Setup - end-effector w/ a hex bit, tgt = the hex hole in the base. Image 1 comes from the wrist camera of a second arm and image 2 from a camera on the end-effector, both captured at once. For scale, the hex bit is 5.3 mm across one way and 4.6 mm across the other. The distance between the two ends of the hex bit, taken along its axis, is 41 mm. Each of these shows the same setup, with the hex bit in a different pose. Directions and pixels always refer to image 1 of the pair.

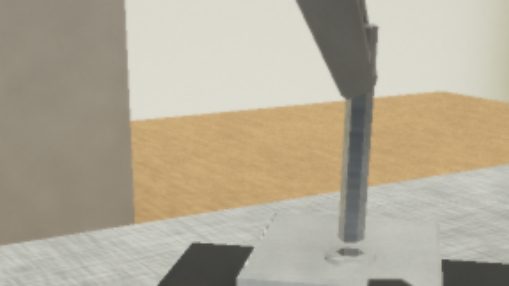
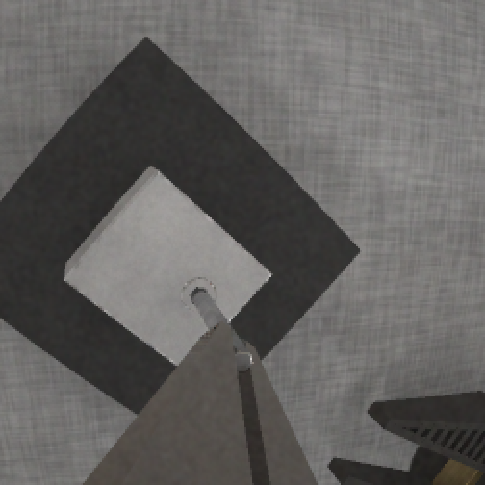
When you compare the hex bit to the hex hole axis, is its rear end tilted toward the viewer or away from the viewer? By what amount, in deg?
0.0°

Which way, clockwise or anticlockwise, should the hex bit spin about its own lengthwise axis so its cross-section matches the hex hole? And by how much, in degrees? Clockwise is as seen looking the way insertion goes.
0.0°

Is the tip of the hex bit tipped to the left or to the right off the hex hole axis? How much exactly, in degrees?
0.0°

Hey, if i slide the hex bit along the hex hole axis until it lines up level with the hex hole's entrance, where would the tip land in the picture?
(350,252)

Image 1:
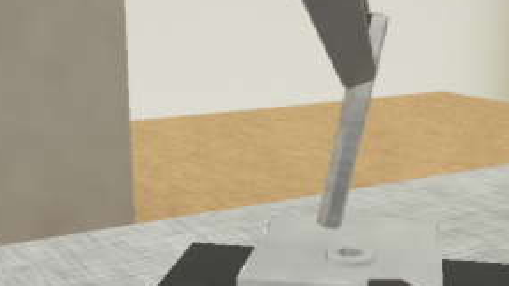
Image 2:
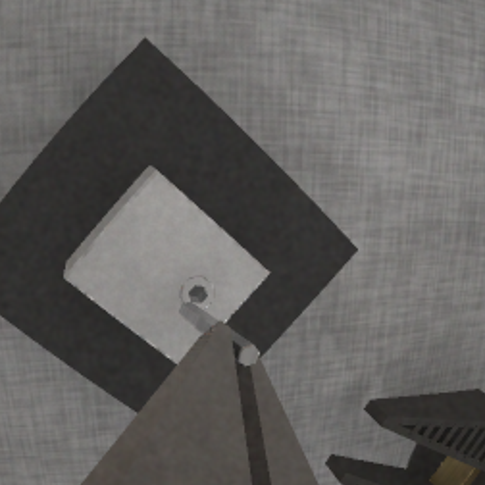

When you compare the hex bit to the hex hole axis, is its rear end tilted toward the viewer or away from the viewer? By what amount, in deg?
Toward, 2.9°

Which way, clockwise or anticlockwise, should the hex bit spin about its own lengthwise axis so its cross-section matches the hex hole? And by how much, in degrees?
Clockwise, 18.5°

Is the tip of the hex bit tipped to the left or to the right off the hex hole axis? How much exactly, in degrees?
Left, 9.4°

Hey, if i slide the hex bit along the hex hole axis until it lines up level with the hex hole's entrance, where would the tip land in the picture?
(327,248)

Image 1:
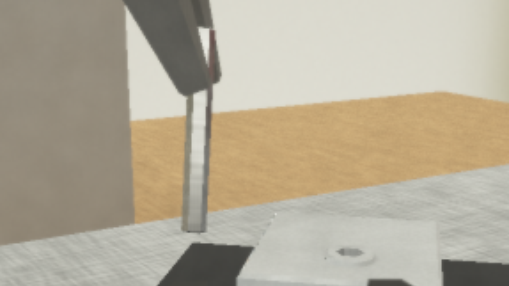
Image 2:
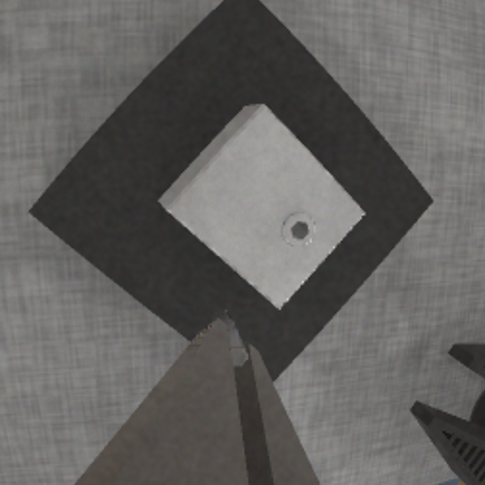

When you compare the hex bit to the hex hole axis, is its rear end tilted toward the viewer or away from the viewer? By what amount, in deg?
Away, 13.0°

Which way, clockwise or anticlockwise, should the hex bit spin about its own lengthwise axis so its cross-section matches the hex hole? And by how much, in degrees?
Clockwise, 15.9°

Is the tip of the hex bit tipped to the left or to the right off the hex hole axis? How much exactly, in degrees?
Left, 2.3°

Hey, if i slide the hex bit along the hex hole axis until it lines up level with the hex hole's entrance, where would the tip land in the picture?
(193,240)

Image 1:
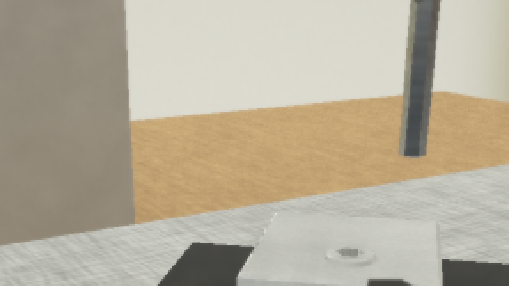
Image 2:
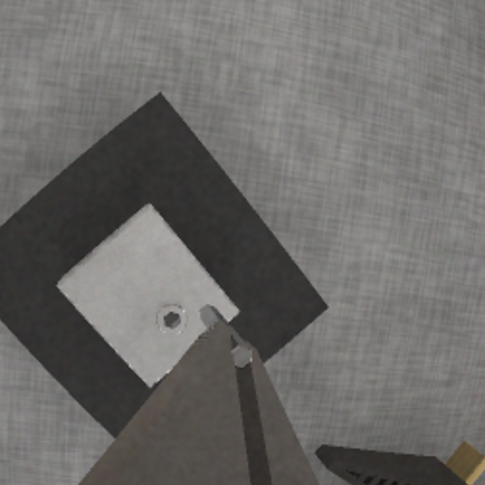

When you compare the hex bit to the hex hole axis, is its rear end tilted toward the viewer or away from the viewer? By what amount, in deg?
0.0°

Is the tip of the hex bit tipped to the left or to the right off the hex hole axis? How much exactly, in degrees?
0.0°

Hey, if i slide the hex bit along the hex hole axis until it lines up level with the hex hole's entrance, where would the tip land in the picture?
(403,255)

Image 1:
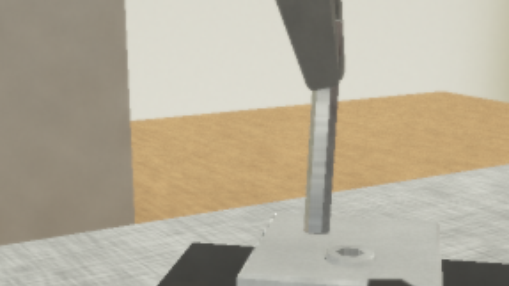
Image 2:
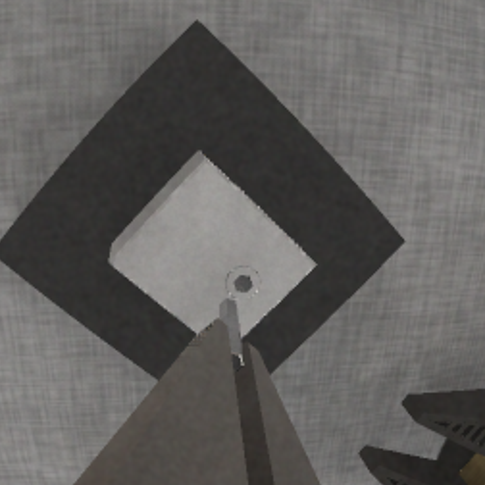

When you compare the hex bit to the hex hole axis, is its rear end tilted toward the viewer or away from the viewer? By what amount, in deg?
Away, 11.8°

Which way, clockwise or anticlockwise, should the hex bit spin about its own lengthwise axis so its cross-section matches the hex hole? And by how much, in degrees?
Anticlockwise, 2.6°

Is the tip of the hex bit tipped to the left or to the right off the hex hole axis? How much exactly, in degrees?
Left, 0.9°

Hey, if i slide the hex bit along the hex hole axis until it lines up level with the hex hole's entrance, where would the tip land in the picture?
(315,250)

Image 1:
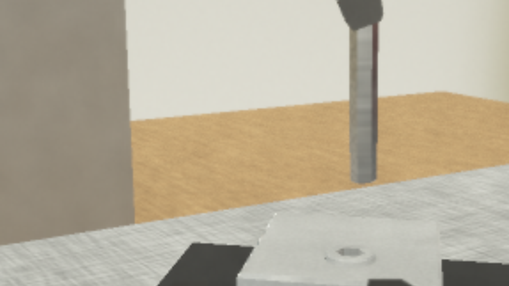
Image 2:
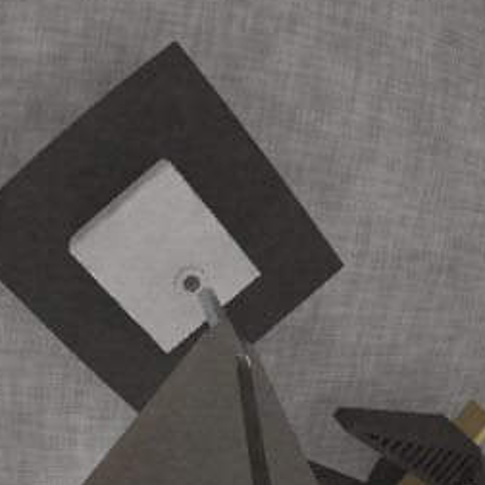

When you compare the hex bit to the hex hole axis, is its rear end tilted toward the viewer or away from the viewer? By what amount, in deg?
0.0°

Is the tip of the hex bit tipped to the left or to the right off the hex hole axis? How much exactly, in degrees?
Right, 3.4°

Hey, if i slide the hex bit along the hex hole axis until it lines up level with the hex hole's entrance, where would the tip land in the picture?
(358,252)
